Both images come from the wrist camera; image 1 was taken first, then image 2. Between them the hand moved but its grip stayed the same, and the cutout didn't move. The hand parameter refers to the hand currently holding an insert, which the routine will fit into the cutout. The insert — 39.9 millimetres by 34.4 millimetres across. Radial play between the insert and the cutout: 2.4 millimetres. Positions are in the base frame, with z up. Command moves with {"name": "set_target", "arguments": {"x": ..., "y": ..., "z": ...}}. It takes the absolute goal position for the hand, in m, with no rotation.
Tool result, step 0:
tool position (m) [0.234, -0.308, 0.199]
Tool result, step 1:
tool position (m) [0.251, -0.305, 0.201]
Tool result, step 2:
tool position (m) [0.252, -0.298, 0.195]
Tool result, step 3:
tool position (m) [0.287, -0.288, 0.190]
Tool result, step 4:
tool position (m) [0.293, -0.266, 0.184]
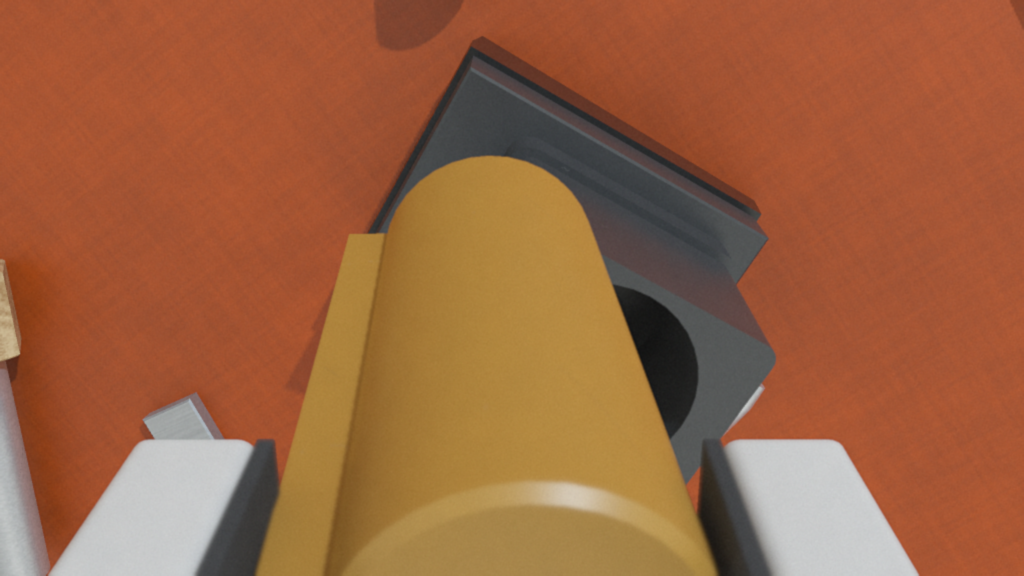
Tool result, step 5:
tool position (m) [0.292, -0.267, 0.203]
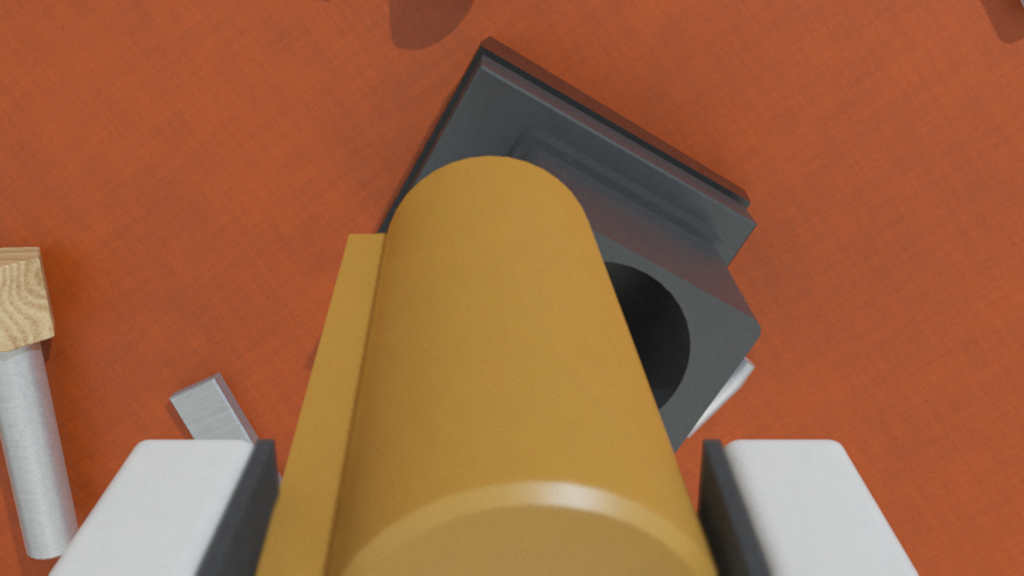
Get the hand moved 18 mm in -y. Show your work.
Now at [0.292, -0.267, 0.203]
Move by [0.000, -0.018, 0.000]
x: 0.292 + 0.000 = 0.292
y: -0.267 - 0.018 = -0.285
z: 0.203 + 0.000 = 0.203
Answer: {"name": "set_target", "arguments": {"x": 0.292, "y": -0.285, "z": 0.203}}
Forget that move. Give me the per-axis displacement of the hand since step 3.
[0.005, 0.021, 0.013]
